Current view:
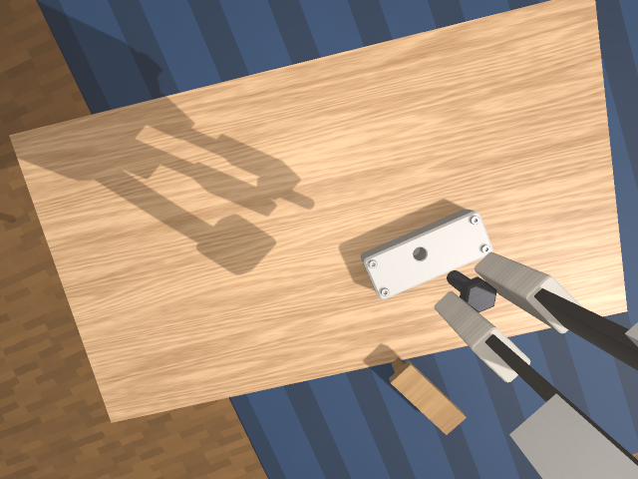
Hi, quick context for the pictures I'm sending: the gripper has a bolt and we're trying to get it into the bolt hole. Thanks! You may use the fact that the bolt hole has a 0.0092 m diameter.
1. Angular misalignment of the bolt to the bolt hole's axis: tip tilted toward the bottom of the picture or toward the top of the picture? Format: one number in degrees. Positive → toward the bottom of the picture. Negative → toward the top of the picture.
0
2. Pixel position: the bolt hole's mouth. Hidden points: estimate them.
x=419, y=254
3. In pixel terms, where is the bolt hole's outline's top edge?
x=420, y=247
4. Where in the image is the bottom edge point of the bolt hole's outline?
x=419, y=260
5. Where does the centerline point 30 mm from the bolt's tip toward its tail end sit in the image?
x=480, y=296
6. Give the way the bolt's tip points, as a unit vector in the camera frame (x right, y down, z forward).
[0.00, -0.16, 0.99]
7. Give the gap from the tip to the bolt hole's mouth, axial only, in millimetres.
61.6 mm
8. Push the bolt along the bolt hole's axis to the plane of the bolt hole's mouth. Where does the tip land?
x=420, y=253
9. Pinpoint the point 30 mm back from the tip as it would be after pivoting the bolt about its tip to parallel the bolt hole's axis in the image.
x=480, y=296
